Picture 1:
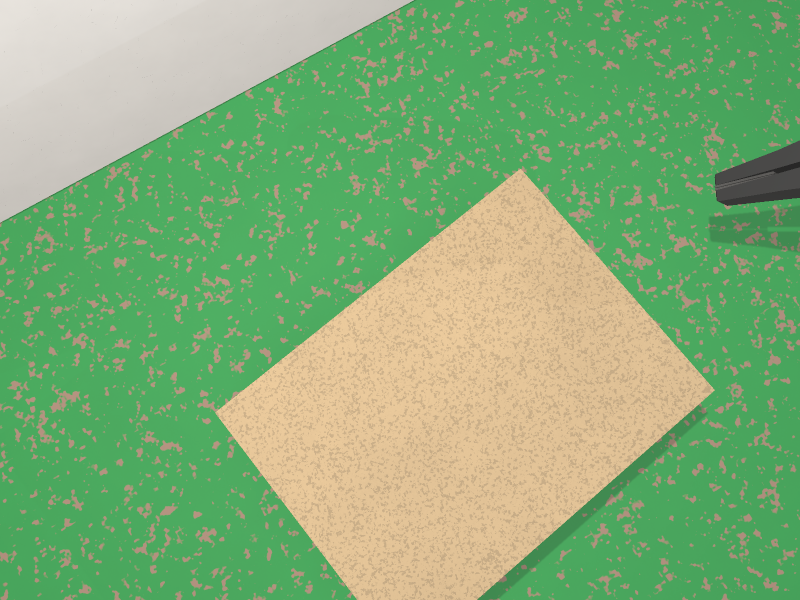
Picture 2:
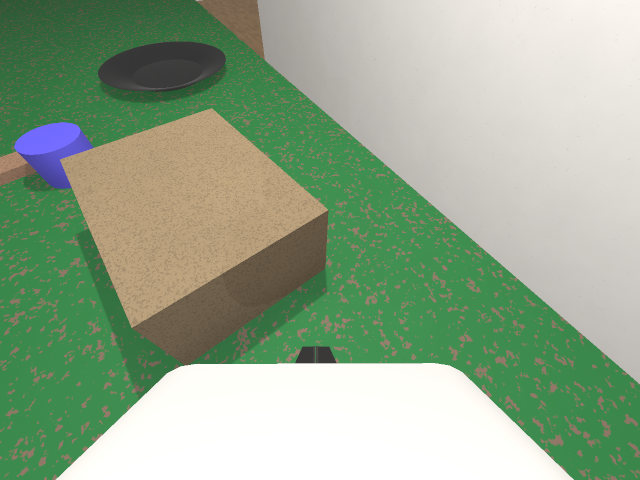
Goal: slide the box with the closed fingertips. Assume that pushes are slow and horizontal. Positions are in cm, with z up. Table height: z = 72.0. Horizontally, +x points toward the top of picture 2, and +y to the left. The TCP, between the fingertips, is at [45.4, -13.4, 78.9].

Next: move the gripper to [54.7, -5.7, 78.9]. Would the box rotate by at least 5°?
No.

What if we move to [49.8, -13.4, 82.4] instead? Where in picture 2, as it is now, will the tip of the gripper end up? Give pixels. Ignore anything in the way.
[316, 241]

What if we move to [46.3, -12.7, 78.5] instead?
[302, 341]
